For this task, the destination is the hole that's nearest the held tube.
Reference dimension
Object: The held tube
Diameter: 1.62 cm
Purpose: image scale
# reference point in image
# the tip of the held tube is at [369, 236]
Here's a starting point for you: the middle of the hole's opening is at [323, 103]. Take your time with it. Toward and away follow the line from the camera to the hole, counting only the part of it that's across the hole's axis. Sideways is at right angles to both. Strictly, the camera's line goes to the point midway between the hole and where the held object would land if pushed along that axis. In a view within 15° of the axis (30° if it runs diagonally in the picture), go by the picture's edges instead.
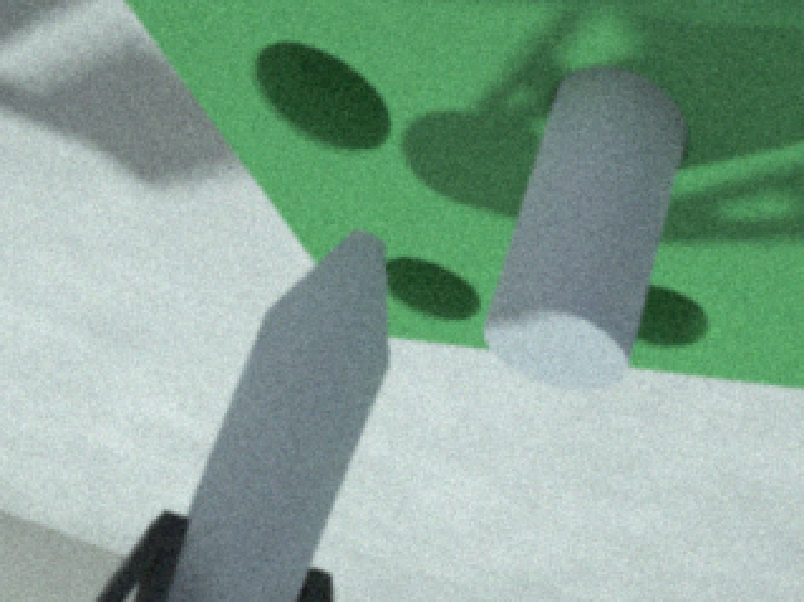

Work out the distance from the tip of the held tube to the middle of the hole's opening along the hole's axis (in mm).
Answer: 12.1 mm

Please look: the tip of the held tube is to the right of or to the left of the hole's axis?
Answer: Right

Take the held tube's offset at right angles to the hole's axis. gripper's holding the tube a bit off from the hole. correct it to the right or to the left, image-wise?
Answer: to the left

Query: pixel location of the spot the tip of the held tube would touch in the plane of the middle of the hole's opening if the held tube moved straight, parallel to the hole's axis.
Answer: [396, 163]

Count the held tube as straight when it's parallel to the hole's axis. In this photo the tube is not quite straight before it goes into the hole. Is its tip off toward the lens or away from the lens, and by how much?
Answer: Toward the lens, 22.0°

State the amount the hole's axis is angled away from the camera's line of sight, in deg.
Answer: 53.4°

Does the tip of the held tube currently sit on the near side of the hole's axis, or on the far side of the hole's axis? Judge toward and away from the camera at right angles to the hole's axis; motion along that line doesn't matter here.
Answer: Far side

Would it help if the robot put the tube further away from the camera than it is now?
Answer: No

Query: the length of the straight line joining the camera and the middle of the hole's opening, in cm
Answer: 14.0 cm
